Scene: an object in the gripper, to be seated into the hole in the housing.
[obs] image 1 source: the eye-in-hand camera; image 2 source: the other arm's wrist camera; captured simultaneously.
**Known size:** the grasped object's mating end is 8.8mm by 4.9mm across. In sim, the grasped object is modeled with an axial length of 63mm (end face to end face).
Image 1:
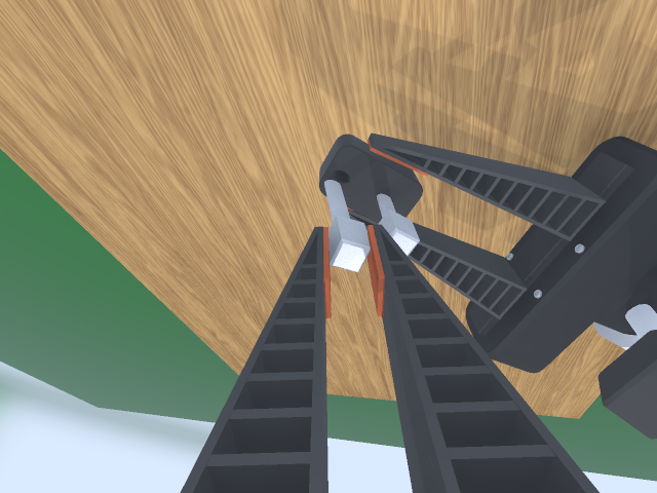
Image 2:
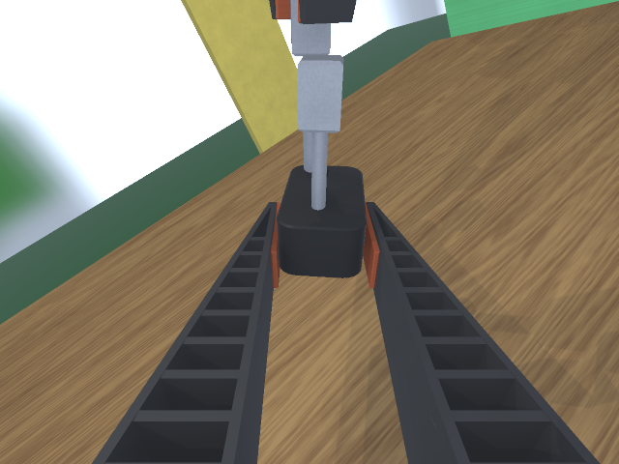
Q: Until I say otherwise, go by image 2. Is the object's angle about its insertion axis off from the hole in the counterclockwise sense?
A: Yes.
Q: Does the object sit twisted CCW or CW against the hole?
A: It sits twisted 8° CCW.
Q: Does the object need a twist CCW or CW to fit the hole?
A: It needs an 8° twist CW.
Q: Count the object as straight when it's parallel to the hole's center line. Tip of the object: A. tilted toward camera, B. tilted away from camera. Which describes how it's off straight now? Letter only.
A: B
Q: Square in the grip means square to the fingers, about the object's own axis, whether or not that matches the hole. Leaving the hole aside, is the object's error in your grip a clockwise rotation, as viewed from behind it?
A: Yes
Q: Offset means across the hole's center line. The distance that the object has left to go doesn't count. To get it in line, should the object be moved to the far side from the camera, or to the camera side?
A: To the camera side, 2 mm.
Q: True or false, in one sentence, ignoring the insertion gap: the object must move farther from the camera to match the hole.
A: False, it must not move farther from the camera.
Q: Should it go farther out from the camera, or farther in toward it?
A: Farther in toward the camera, 2 mm.
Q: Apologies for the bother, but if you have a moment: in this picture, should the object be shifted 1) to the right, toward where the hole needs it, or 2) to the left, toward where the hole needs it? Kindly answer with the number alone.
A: 1
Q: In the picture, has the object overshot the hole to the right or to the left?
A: It has overshot to the left.
